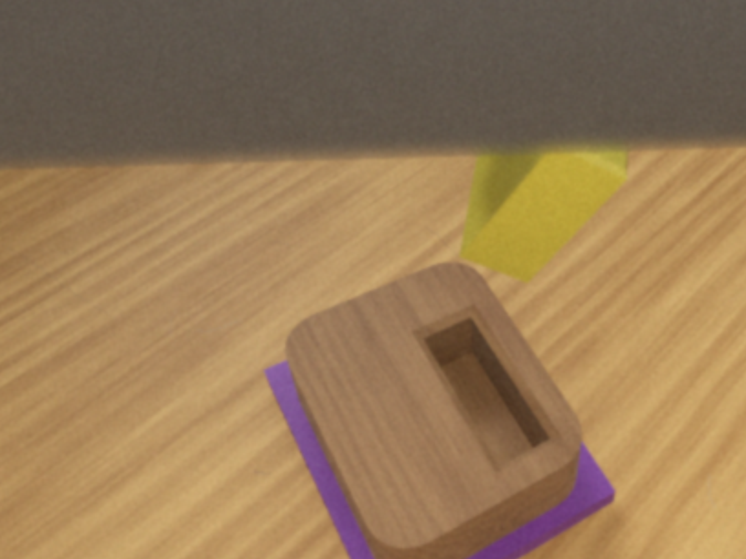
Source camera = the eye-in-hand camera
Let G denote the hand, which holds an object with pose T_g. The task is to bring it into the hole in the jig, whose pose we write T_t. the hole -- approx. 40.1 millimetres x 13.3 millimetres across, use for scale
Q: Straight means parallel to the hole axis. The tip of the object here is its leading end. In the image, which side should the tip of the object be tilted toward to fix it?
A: Right
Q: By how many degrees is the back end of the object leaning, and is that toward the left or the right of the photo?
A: 27.0°, toward the right.
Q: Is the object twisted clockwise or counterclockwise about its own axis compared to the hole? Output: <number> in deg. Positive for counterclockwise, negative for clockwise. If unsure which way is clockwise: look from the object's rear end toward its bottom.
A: -34.1
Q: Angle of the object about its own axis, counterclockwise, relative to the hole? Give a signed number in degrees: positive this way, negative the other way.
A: -34.1
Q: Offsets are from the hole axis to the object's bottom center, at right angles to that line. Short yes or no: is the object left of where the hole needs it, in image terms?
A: No
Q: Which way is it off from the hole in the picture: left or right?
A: Right
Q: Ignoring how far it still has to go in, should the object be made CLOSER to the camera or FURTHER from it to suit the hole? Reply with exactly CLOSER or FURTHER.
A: FURTHER
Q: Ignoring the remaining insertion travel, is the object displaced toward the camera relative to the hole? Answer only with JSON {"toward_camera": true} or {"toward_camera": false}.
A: {"toward_camera": true}
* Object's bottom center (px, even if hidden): (503, 185)
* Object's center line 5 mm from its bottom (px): (517, 168)
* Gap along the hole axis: 76.6 mm
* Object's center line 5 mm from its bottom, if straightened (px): (504, 165)
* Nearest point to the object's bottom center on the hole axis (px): (480, 157)
